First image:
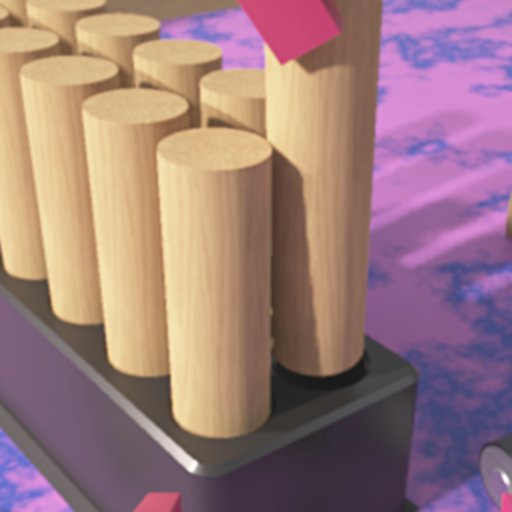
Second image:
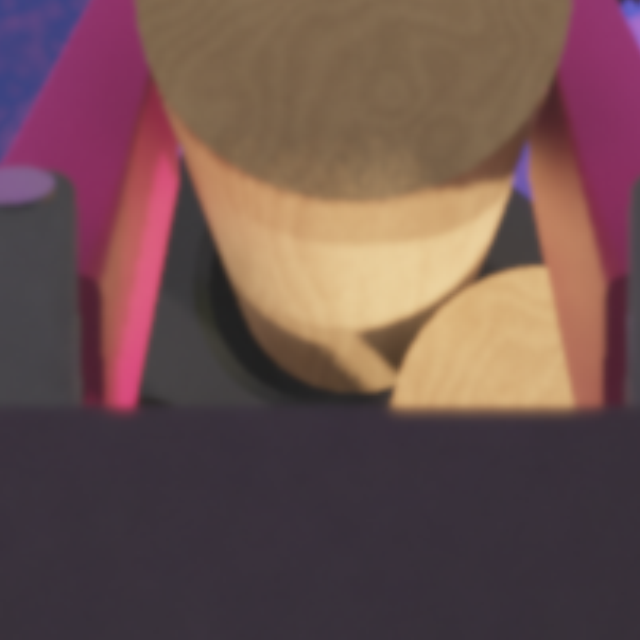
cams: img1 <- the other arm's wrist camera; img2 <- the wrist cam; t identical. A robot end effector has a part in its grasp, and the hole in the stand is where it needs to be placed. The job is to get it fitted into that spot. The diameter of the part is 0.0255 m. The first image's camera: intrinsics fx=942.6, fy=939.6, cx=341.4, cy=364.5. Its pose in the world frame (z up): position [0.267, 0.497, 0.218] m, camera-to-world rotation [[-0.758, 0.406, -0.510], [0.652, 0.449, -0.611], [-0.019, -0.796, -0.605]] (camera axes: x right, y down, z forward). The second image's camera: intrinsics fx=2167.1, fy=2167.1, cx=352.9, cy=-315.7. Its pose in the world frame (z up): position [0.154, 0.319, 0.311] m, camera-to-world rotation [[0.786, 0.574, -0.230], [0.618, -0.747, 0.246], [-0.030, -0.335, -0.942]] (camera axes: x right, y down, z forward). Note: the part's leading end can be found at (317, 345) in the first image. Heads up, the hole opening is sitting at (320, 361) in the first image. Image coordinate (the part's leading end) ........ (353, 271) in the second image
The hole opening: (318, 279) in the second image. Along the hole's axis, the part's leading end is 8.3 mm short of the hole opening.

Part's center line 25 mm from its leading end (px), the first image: (318, 271)
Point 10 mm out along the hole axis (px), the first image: (322, 332)
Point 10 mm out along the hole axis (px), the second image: (307, 267)
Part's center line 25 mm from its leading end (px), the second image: (353, 236)
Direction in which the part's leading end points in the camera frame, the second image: [0.00, 0.39, 0.92]
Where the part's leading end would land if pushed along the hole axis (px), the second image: (360, 281)
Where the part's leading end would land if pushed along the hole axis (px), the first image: (316, 370)
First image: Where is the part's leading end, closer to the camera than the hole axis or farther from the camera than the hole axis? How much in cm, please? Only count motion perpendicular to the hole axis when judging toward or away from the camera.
0.5 cm closer
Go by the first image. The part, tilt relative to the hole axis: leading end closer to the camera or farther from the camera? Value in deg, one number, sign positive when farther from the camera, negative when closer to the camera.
6
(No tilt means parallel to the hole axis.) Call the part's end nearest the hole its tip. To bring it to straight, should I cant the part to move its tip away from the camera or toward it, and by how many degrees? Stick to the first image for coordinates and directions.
Tip toward the camera, 6°
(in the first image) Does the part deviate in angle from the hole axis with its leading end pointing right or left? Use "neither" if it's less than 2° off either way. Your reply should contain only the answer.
neither
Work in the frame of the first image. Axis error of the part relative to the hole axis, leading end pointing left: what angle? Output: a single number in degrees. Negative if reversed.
-1
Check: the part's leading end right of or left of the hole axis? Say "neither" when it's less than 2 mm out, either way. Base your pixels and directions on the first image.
neither
